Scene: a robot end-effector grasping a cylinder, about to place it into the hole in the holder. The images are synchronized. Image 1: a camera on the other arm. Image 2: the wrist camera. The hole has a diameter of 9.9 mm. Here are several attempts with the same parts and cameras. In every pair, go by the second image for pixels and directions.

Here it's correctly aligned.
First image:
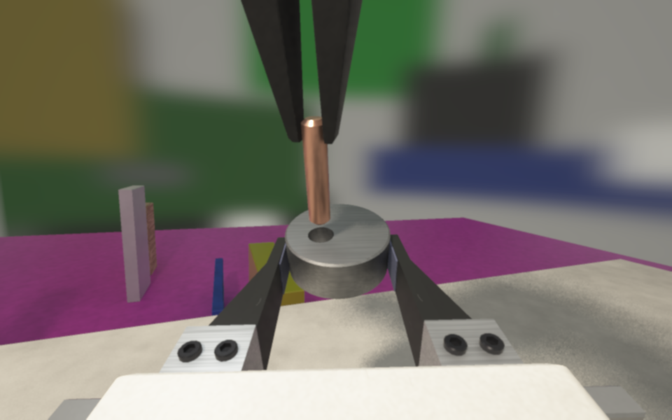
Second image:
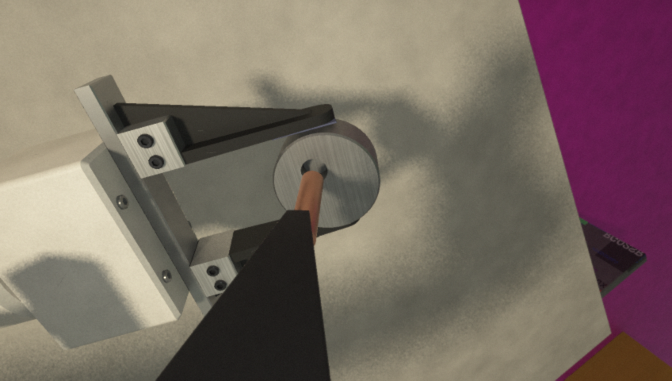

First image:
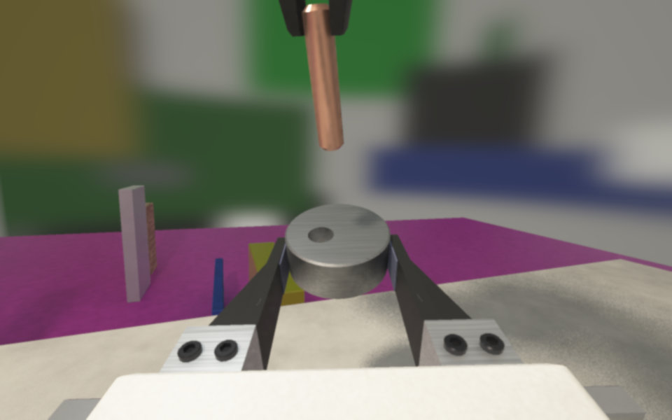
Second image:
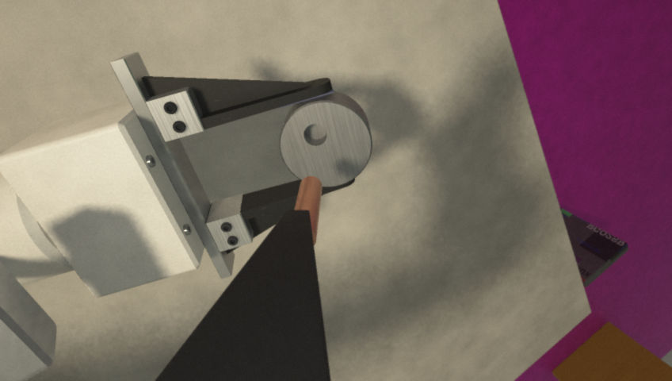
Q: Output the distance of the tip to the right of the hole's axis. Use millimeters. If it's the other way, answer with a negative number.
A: 0.9

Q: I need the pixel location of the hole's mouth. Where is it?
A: (315, 135)

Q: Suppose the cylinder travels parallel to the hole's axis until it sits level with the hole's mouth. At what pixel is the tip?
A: (316, 146)

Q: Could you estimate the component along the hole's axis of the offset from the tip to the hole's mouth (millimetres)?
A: 34.5 mm

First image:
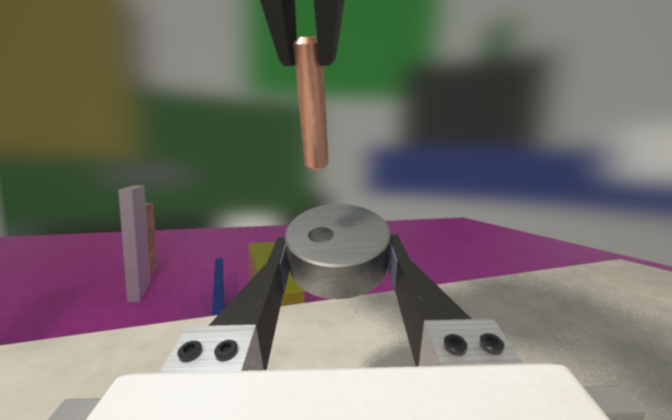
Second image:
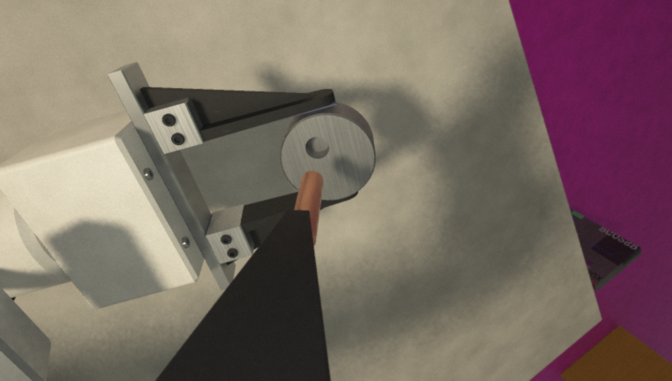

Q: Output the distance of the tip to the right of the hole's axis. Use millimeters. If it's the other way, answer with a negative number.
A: 0.4

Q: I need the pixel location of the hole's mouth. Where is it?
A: (317, 148)

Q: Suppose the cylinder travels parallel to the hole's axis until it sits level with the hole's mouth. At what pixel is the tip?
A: (318, 147)

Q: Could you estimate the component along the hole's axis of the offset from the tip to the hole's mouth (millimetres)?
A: 27.5 mm

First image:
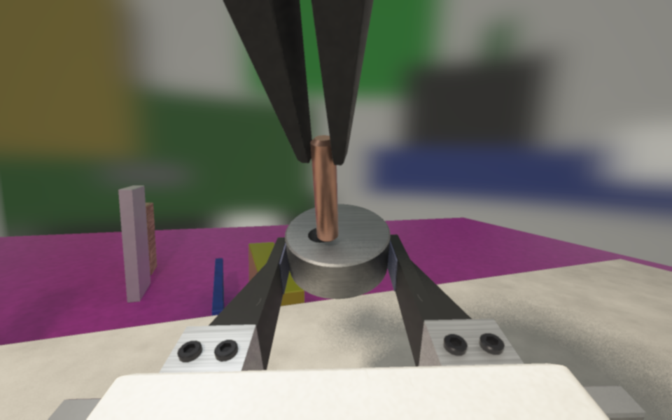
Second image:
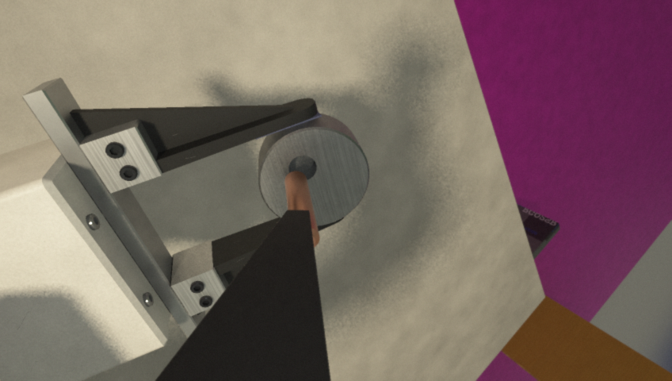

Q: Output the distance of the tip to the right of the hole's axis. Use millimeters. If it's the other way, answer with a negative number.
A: -3.2

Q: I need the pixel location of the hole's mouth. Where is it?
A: (302, 168)

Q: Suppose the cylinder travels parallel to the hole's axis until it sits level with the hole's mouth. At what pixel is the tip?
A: (295, 177)

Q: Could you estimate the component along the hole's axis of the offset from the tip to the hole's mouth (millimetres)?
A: 1.2 mm
